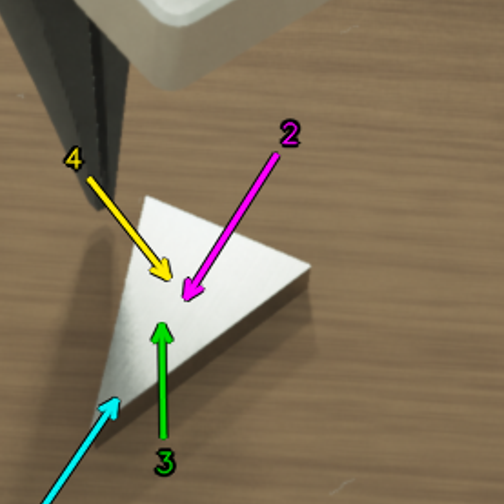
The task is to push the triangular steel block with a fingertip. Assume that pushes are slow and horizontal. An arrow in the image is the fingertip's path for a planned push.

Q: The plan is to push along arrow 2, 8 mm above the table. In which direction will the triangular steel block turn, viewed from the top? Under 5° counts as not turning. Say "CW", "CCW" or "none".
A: none
